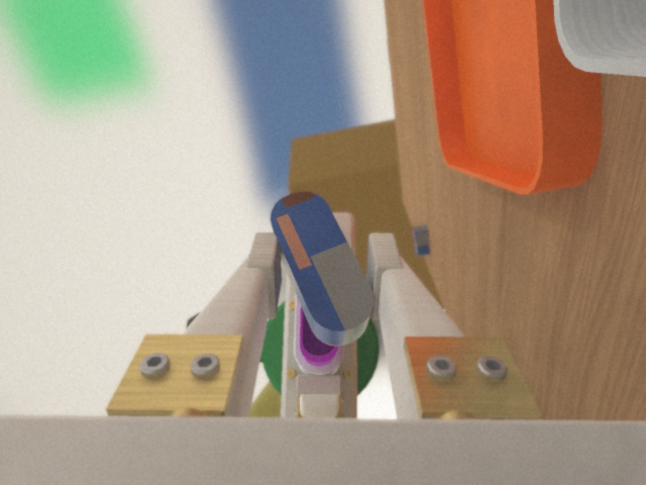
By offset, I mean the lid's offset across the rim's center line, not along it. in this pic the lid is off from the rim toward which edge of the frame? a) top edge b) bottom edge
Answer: a
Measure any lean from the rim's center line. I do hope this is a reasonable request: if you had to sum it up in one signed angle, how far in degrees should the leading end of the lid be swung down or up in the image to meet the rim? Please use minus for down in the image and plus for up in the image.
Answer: +6.1°
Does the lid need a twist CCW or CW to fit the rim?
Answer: It needs a 24.4° twist CW.
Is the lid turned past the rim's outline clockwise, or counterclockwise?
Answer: counterclockwise
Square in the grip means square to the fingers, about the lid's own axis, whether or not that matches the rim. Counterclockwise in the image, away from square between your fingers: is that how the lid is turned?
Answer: Yes
